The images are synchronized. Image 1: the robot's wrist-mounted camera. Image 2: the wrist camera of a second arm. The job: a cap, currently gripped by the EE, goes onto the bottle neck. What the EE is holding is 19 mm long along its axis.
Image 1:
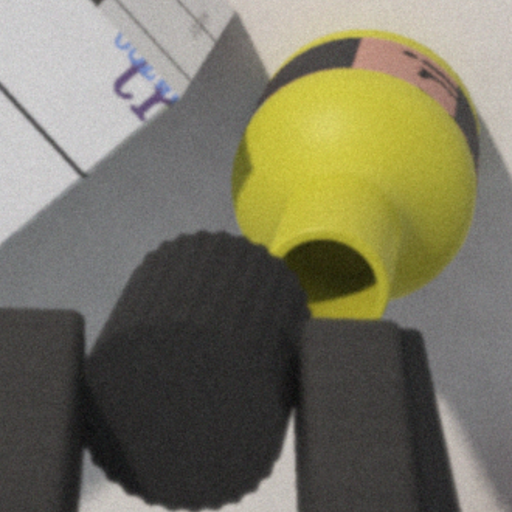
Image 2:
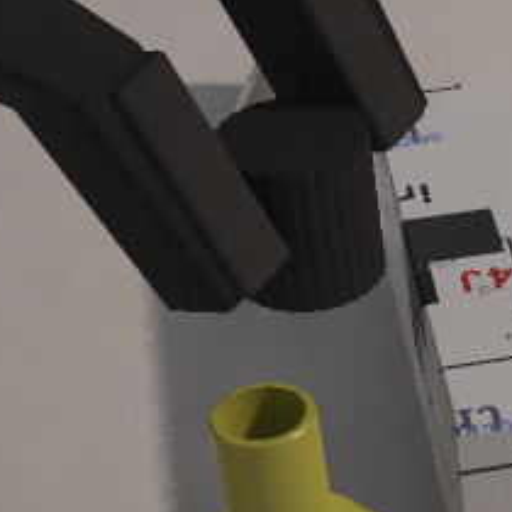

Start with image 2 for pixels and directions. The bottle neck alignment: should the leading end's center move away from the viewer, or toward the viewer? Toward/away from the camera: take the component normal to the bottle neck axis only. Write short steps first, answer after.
Image 2: leading end at (311, 270), bottle neck at (262, 413)
Image 1: leading end at (217, 318), bottle neck at (325, 286)
Let g be the gap along the axis, d the offset away from image 2's camera, and s the offset to the right in image 2
s ≈ 9.1 mm
In image 2 it looks 16.4 mm out along the axis: 0.81 g + 0.59 d - 0.01 s = 16.4
In image 1 it looks -9.3 mm across the axis (right is positive): -0.57 d - 0.82 s = -9.3
Solving: g = 18.0 mm, d = 3.2 mm
Answer: Toward
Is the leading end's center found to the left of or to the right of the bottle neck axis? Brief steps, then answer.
Leading end at (311, 270), bottle neck at (262, 413)
Gap along the axis ≈ 18.2 mm
Pushed straight on, it lands at (329, 388)
Its miss has a component of 71.0 px to the right
Scale that way ≈ 7.81 px/mm
Offset = 71.0 / 7.81 = 9.1 mm
Answer: Right
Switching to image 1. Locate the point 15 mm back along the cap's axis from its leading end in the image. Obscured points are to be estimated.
(186, 395)
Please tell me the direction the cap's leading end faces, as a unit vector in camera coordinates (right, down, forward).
[0.23, -0.30, 0.93]
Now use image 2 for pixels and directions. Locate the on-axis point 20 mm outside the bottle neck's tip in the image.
(237, 282)
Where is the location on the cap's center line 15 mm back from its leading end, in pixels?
(294, 164)
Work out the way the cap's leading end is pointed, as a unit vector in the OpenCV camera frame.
[0.03, 0.74, 0.67]
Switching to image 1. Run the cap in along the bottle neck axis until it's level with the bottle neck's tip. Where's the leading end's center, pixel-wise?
(247, 242)
